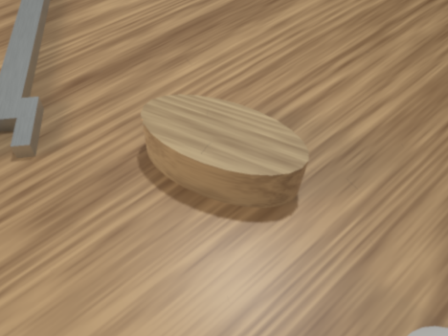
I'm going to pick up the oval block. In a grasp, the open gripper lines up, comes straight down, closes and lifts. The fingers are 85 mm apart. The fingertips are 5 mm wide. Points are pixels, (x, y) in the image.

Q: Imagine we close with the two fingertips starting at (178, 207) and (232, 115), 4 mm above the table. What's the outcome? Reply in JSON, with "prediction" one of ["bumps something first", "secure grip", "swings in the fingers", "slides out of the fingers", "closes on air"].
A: {"prediction": "secure grip"}
